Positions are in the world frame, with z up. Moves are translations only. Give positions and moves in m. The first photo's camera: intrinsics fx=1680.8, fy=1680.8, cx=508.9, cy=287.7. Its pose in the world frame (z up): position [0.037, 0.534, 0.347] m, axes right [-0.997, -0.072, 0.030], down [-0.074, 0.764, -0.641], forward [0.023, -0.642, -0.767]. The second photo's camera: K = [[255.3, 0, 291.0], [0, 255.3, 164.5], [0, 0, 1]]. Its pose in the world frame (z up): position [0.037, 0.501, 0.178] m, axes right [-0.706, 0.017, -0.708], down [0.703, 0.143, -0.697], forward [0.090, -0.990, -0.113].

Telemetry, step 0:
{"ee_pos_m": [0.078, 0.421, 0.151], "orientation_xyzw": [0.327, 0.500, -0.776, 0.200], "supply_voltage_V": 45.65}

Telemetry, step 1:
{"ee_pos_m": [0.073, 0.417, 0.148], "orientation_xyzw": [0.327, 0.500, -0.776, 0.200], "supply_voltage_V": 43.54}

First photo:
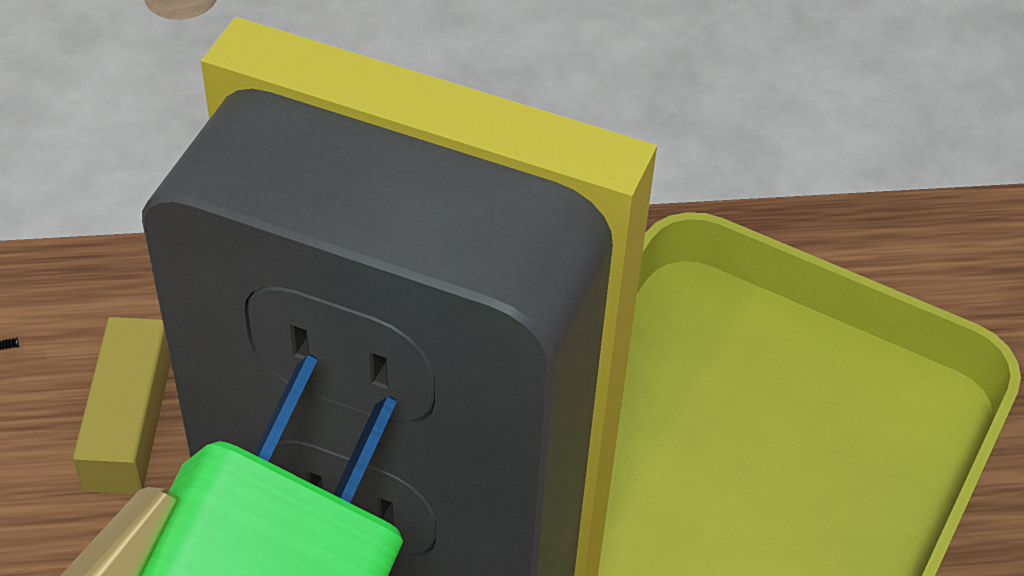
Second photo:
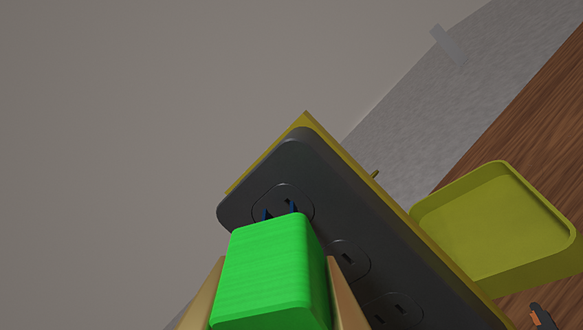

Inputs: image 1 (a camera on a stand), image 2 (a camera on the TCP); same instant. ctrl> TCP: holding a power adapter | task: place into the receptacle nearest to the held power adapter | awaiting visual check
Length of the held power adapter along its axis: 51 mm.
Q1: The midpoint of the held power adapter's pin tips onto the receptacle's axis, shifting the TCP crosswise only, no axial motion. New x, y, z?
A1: [0.077, 0.416, 0.145]

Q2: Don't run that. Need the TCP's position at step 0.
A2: [0.078, 0.421, 0.151]
